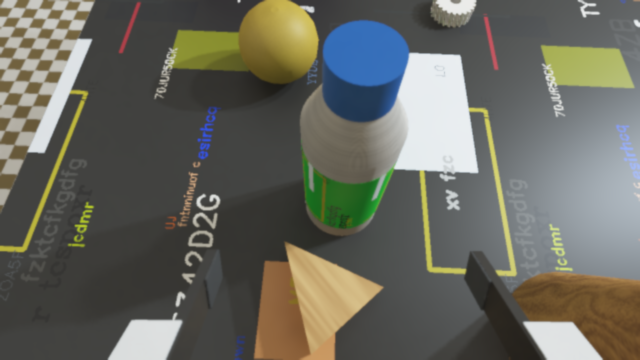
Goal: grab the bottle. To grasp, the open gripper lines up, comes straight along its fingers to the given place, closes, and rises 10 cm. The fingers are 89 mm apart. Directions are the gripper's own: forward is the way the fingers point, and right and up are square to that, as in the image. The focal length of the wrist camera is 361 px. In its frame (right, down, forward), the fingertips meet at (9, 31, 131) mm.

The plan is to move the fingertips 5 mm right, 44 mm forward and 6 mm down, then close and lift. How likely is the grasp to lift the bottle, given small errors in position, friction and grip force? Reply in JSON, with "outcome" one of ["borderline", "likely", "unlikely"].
{"outcome": "unlikely"}
